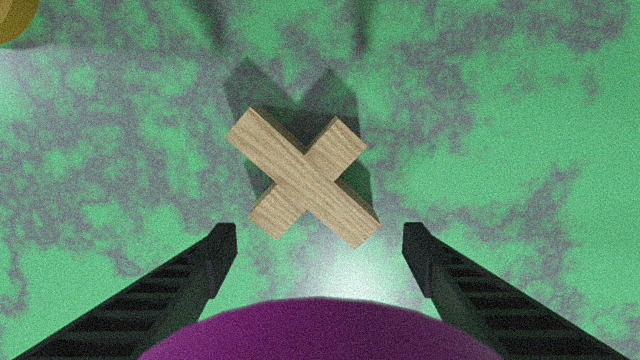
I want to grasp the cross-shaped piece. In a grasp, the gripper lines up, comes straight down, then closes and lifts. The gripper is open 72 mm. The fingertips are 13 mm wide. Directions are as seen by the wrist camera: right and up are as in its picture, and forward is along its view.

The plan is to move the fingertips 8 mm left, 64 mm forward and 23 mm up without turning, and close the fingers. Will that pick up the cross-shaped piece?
Yes

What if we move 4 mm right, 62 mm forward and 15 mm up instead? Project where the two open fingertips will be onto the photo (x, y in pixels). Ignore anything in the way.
[269, 196] and [384, 196]

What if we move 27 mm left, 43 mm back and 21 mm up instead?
[113, 195] and [350, 194]

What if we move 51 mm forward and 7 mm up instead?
[259, 211] and [380, 210]

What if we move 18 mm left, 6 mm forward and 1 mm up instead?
[201, 234] and [360, 234]

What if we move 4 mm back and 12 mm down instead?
[234, 269] and [404, 269]

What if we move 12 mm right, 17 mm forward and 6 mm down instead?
[270, 243] and [418, 243]

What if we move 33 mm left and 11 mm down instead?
[160, 263] and [325, 263]
